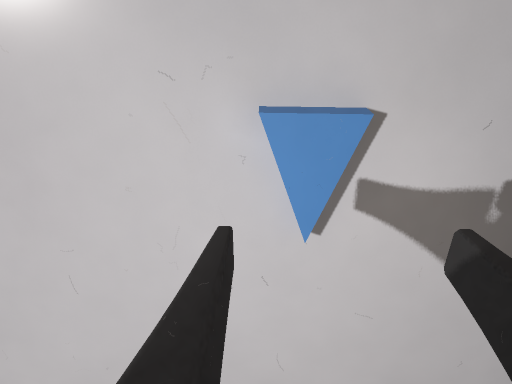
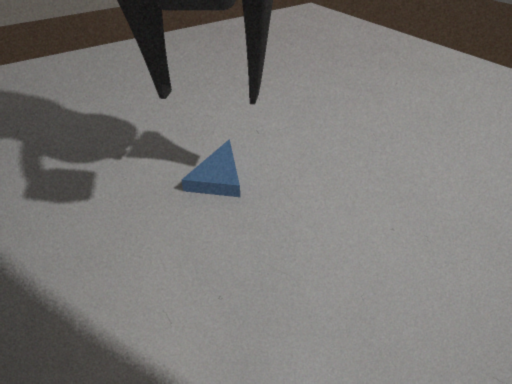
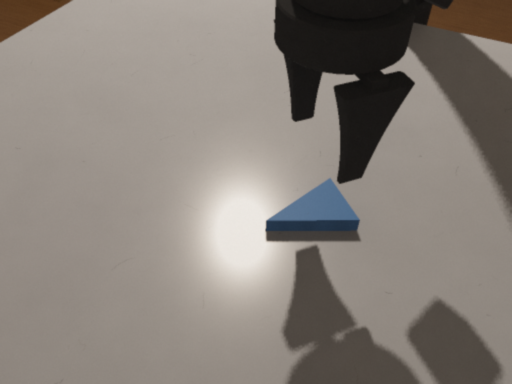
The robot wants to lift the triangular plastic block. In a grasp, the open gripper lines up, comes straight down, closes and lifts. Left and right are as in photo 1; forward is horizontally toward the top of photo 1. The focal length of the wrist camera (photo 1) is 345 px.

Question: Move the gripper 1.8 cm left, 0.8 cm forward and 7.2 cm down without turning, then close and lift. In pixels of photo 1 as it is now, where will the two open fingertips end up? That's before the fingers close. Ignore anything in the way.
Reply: (209, 149) and (347, 150)

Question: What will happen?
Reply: A finger hits the triangular plastic block on the way in.

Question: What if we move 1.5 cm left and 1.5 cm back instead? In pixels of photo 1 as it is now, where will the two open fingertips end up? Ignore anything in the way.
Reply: (191, 281) and (393, 285)

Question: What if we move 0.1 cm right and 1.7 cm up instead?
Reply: (230, 282) and (479, 287)

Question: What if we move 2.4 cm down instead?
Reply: (238, 211) and (419, 213)

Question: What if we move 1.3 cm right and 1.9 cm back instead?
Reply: (272, 292) and (474, 295)
